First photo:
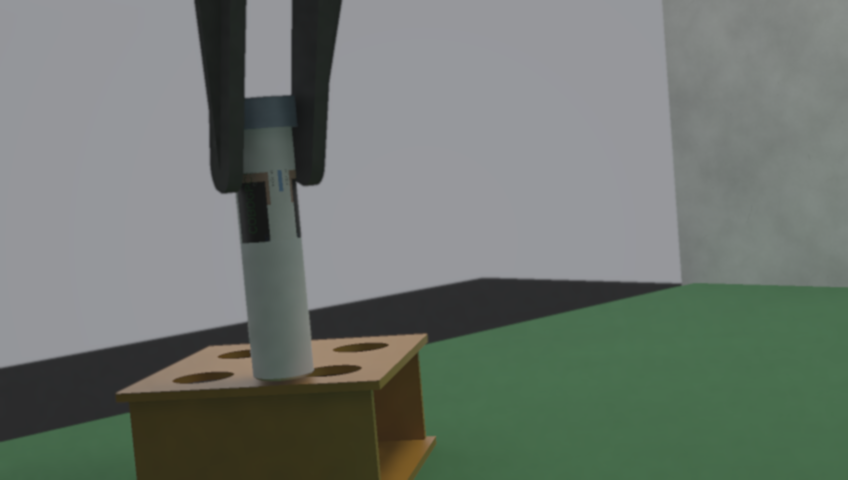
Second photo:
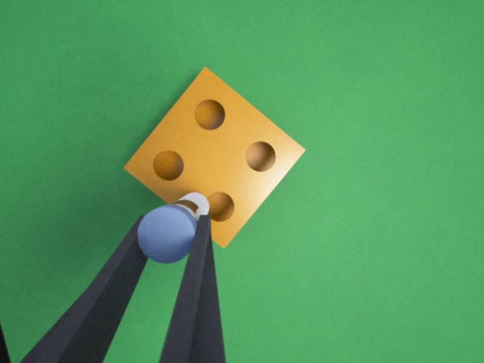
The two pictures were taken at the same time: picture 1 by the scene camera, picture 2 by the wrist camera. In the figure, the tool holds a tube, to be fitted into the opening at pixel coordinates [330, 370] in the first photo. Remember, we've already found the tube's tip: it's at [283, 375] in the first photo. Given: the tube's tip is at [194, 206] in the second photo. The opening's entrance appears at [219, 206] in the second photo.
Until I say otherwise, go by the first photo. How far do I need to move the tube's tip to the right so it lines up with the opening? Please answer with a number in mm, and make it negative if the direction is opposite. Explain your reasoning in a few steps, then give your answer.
Leading end at [283, 375], opening at [330, 370]
Gap along the axis ≈ 1.2 mm
Pushed straight in, it lands at [284, 379]
Its miss has a component of 47.1 px to the left
Scale that way ≈ 2.97 px/mm
Offset = 47.1 / 2.97 = 15.9 mm
So: 15.9
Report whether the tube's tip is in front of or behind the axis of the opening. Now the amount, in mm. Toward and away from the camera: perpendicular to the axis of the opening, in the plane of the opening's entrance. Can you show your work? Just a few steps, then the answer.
Leading end at [283, 375], opening at [330, 370]
Gap along the axis ≈ 1.2 mm
Pushed straight in, it lands at [284, 379]
Its miss has a component of 3.3 px toward the viewer
Scale that way ≈ 0.52 px/mm
Offset = 3.3 / 0.52 = 6.3 mm
So: In front, 6.3 mm
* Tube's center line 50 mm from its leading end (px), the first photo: [269, 227]
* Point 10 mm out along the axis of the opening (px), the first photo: [328, 341]
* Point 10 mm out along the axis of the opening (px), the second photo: [218, 208]
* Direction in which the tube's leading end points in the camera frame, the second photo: [-0.02, -0.05, 1.00]
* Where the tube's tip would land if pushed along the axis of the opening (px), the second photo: [195, 206]
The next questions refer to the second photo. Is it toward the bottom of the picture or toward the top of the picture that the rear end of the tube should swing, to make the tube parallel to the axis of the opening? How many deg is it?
0°
